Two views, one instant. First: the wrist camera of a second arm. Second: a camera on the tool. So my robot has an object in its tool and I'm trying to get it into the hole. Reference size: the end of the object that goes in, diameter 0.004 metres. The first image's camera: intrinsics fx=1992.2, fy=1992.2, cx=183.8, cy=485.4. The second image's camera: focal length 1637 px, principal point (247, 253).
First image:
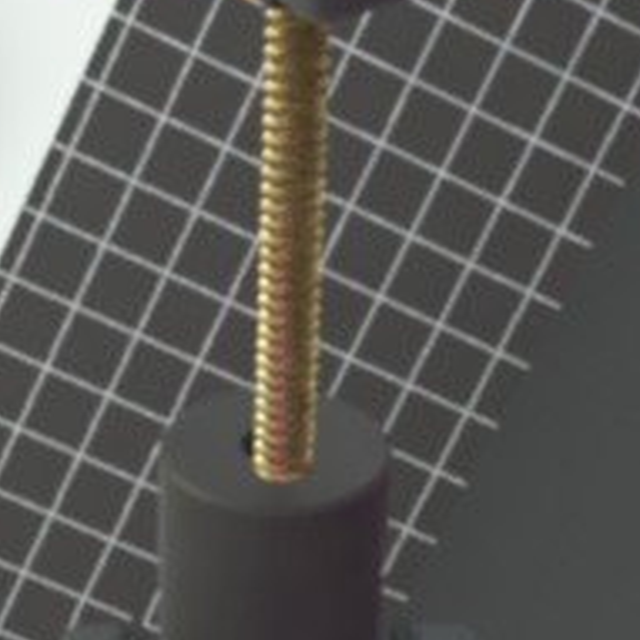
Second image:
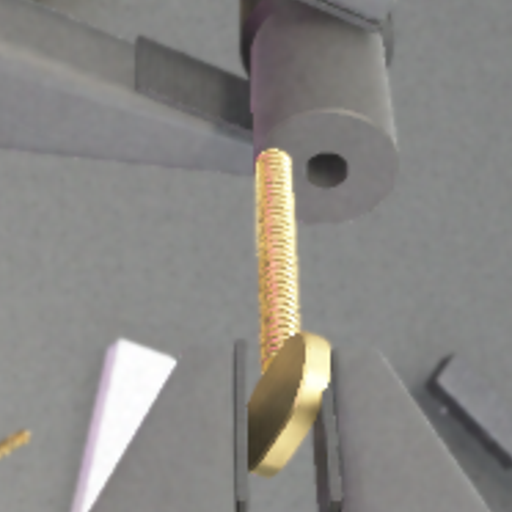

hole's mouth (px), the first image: (275, 444)
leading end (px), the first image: (283, 468)
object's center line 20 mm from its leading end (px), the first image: (292, 200)
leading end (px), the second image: (273, 162)
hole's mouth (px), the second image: (326, 170)
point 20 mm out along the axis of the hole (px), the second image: (335, 282)
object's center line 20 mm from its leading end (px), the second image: (277, 276)
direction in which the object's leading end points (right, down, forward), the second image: [-0.01, -0.63, 0.77]
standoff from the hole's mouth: 2.5 mm
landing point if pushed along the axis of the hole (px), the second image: (272, 149)
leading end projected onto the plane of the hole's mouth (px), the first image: (282, 498)
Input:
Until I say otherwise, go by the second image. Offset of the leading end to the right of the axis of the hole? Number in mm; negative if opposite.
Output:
-6.0
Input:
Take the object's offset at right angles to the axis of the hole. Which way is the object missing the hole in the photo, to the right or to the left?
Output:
It's missing it to the left.
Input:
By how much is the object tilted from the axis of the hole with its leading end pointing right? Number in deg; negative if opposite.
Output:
0
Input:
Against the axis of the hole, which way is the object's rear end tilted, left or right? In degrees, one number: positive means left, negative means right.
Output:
0
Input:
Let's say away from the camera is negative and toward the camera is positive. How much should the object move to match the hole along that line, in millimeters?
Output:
-3.5 mm
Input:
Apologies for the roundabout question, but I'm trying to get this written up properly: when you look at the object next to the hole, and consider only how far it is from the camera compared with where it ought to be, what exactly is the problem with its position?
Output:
It's too close to the camera
